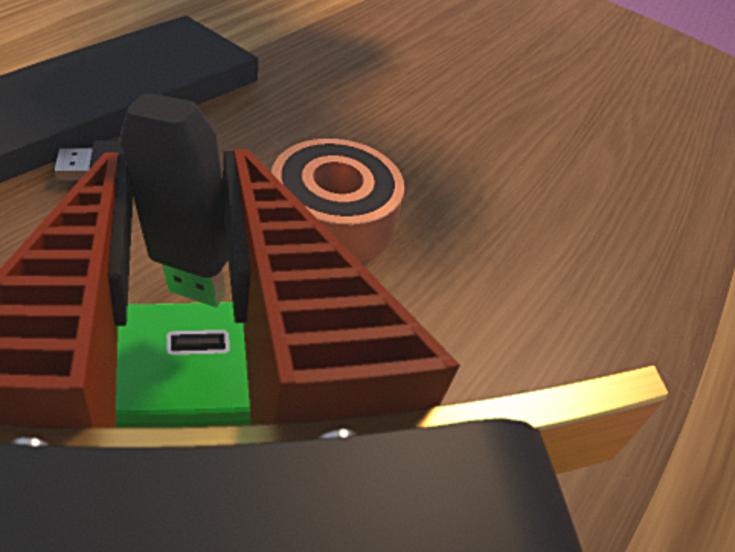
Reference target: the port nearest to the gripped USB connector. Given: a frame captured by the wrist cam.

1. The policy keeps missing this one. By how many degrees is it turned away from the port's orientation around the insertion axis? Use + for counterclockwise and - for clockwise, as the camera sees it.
-31°
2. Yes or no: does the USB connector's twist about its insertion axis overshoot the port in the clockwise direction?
Yes
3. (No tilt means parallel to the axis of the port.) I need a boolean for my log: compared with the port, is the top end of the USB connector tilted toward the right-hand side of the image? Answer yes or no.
no
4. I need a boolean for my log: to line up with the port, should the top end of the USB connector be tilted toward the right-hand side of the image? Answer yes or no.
yes
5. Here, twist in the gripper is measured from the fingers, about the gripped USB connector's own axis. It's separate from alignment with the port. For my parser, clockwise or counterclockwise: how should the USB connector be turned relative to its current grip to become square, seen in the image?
counterclockwise
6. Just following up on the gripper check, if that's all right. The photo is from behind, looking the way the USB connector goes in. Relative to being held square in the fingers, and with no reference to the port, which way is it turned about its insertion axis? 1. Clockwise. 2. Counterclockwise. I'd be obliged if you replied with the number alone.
1
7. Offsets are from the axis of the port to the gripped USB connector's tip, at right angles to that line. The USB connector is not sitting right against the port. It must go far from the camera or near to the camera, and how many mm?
Near to the camera, by 2.7 mm.
